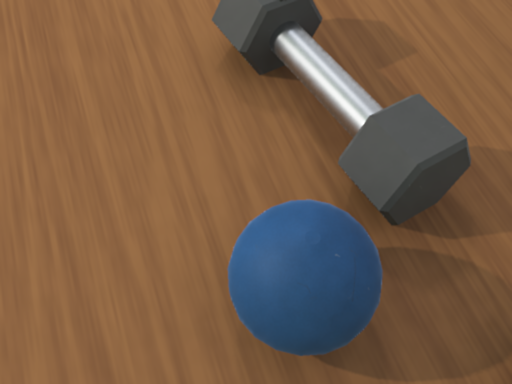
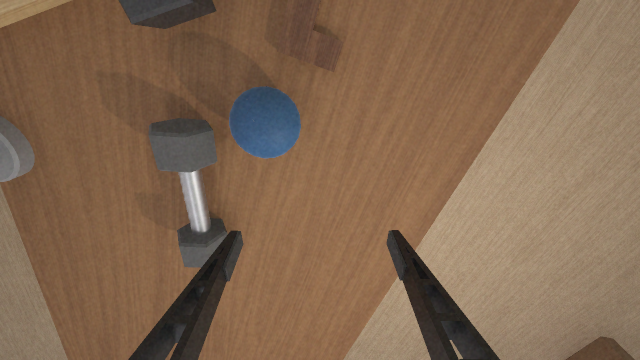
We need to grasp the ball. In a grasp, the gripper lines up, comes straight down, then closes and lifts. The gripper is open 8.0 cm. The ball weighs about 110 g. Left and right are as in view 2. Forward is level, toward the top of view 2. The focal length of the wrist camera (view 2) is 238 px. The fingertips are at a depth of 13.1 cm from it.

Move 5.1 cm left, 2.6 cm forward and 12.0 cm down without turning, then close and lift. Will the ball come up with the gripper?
No.
